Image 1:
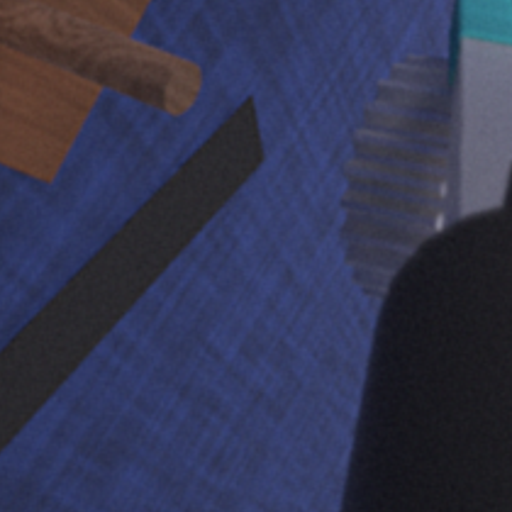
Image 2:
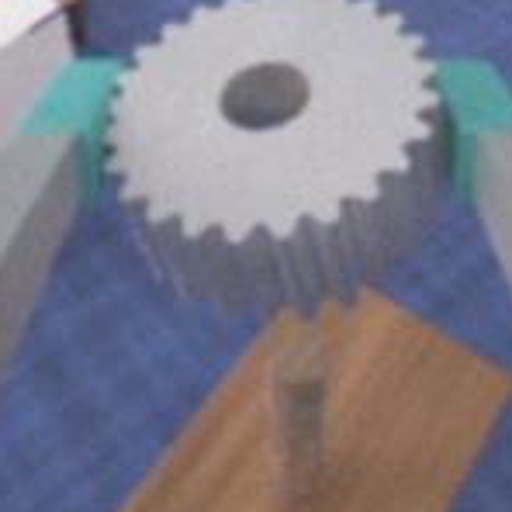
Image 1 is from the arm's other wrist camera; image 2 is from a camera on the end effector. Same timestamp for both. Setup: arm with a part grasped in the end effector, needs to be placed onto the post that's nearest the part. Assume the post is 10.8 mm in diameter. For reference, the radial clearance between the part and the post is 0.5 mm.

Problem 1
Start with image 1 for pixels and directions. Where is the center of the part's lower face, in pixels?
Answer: (402, 175)
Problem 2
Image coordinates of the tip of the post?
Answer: (183, 89)
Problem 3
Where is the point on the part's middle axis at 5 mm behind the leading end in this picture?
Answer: (428, 180)
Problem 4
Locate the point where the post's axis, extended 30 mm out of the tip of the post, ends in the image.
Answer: (313, 140)
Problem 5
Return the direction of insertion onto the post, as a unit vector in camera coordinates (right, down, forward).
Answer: [-0.88, -0.31, 0.35]
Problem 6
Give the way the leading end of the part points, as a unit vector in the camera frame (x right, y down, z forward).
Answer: [-0.91, -0.13, 0.40]
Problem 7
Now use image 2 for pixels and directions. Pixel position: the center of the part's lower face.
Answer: (288, 180)
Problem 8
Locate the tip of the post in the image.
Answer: (297, 352)
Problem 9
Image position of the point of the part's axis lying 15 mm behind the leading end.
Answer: (267, 104)
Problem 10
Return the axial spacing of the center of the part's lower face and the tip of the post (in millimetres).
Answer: 50.3 mm
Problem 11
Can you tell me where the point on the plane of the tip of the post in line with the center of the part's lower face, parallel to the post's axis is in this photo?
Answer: (286, 369)
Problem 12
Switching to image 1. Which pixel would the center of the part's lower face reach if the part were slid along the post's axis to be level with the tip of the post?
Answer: (173, 83)
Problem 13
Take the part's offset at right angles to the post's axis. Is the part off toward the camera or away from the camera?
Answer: toward the camera
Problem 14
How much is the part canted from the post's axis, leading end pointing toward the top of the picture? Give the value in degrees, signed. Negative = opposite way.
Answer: -9.5
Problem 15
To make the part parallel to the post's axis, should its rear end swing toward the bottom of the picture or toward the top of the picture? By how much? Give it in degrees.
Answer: down, 9.5 deg
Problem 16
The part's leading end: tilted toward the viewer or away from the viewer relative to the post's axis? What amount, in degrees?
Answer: away, 4.9 deg
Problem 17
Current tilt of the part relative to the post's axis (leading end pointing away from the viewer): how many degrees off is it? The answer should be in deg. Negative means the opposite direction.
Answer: 4.9
